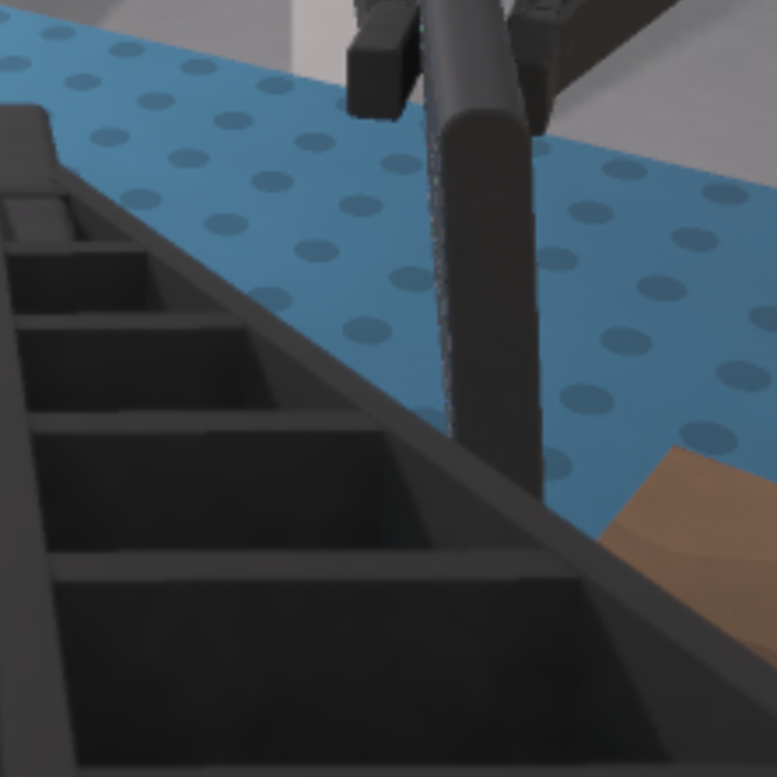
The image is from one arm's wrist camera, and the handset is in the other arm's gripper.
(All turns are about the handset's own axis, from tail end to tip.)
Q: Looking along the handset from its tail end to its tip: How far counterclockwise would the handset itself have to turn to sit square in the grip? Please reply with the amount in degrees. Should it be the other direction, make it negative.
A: 3
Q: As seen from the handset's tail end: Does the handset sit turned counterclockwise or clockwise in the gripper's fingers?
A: Clockwise
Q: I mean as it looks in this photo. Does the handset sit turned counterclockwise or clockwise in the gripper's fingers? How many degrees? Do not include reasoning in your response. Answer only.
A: Counterclockwise, 3 degrees
